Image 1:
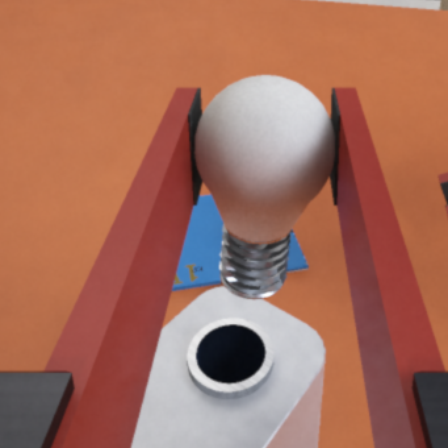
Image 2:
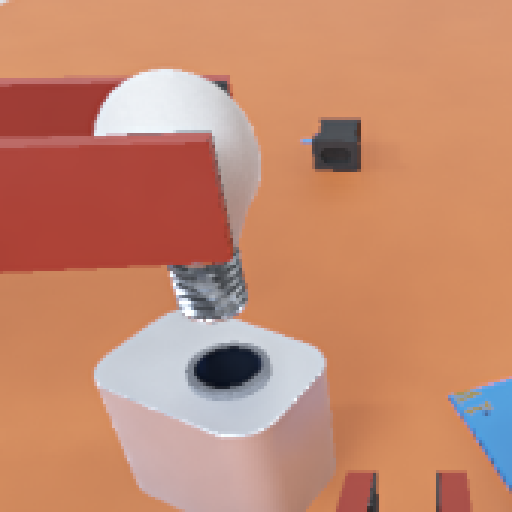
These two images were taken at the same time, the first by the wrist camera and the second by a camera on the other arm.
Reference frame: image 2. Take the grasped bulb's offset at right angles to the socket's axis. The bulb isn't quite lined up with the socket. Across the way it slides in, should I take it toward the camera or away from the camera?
away
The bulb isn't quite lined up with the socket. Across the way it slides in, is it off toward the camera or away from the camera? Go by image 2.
toward
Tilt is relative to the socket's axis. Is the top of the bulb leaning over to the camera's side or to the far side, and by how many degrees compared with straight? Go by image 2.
To the camera's side, 4 degrees.
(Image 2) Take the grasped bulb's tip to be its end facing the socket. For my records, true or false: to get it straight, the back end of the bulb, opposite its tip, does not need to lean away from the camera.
False
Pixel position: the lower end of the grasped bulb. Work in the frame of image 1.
(252, 276)
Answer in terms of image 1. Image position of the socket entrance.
(231, 352)
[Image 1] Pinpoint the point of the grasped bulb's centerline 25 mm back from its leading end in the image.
(261, 189)
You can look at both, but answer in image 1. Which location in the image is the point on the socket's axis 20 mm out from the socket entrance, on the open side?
(231, 291)
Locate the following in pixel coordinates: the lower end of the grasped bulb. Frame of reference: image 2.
(214, 303)
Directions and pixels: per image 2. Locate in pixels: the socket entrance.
(228, 366)
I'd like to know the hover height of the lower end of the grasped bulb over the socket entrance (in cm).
2.37
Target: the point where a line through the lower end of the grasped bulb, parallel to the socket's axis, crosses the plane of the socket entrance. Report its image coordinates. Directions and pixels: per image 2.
(231, 378)
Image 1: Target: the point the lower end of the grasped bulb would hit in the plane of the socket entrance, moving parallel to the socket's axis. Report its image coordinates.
(250, 348)
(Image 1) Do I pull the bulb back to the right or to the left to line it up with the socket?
left
